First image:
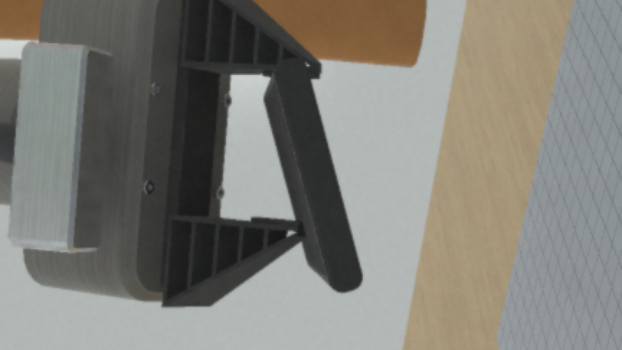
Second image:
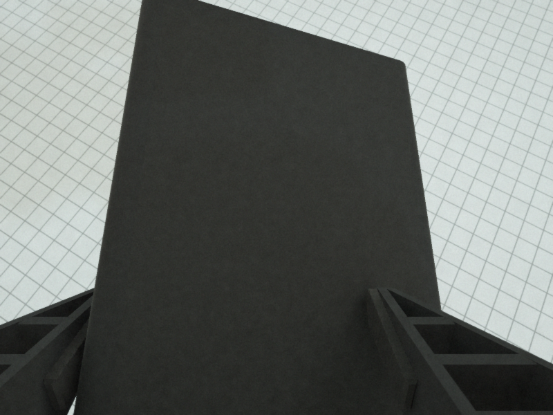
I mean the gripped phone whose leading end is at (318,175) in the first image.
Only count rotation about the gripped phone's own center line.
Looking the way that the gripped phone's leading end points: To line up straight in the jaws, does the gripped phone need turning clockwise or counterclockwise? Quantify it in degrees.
counterclockwise, 20°
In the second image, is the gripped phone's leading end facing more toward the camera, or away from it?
away
